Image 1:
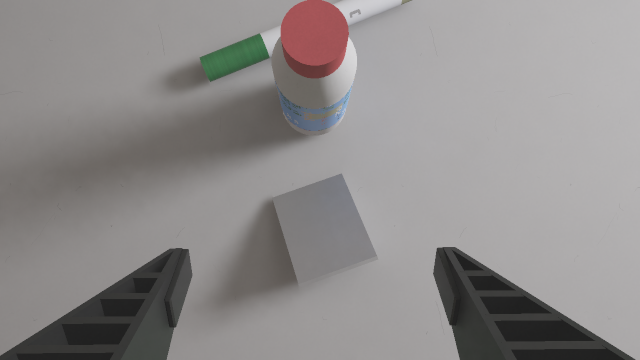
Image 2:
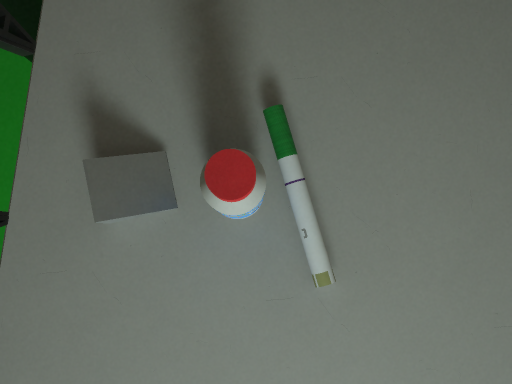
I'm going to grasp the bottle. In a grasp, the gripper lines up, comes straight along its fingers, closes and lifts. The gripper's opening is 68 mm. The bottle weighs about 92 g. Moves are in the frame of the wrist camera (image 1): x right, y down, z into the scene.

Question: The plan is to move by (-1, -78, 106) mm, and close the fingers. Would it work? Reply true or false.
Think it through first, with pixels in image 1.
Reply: Open fingertips: (243, 67) and (383, 67)
Their height above the table: 75 mm
Way in: clear.
The fingers overlap it by 28 mm from their tips.
Width at the pads: 40 mm
Once gripped, the pads press on it head-on.
Weight: about 92 g
Center of mass: (314, 79)
The pads can hold that.
Answer: true
